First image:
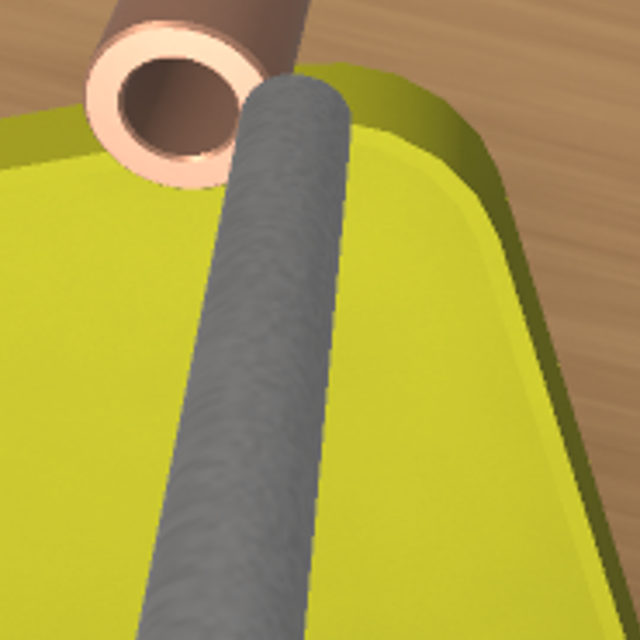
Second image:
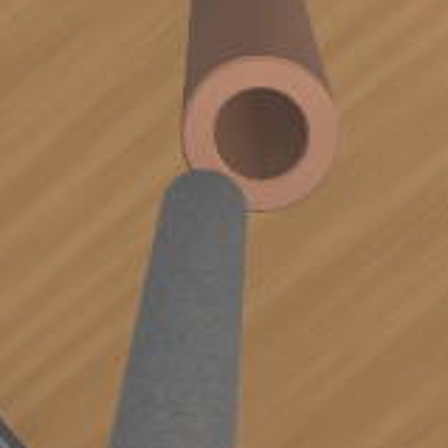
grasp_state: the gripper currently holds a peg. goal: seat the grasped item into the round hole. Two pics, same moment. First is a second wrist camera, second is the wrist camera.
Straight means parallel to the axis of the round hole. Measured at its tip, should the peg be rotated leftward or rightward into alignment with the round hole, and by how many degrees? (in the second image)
Leftward, 3°
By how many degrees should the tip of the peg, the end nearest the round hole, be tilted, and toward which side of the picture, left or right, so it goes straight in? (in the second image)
3° to the left
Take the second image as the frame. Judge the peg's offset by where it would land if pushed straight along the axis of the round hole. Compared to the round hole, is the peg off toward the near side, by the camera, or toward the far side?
Toward the far side, 6.8 mm.
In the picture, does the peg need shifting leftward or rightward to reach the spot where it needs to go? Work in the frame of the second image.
It needs shifting rightward.
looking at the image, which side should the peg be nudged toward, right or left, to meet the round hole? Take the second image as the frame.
right
